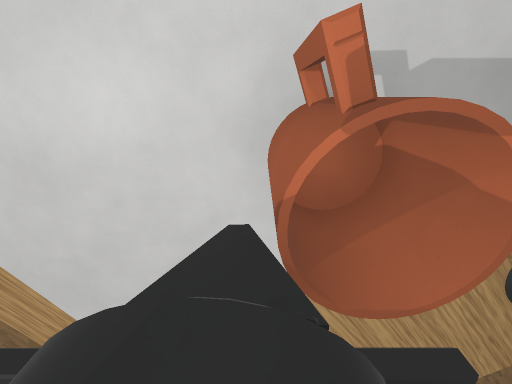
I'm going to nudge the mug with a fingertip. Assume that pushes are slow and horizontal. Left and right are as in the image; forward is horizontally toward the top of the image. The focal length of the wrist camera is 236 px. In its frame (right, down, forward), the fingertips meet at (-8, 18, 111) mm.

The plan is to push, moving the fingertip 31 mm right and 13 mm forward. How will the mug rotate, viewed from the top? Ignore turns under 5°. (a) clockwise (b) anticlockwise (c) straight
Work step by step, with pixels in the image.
The push goes from (239, 230) to (308, 206).
In the image, it goes mostly right.
The center of mass is at (342, 168). Projected to the push's height, it's at (364, 186).
The push's line passes through the center of mass.
Pushing right, through the center of mass, slides it with almost no turn.
Answer: c

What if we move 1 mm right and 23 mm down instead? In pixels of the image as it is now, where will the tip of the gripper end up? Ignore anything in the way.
(243, 208)

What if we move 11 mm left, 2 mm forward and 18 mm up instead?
(209, 249)

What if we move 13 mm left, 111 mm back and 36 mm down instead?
(230, 327)
